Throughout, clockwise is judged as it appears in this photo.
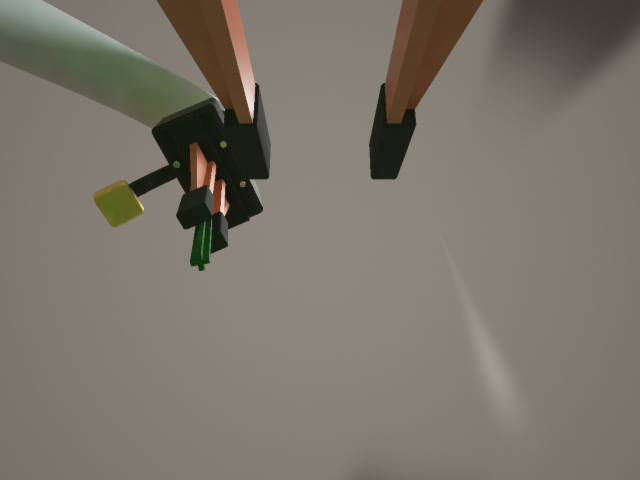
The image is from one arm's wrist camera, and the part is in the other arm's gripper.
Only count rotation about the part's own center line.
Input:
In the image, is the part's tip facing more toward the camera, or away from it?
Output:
toward
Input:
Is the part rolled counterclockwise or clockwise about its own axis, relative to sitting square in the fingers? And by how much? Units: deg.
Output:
clockwise, 16°
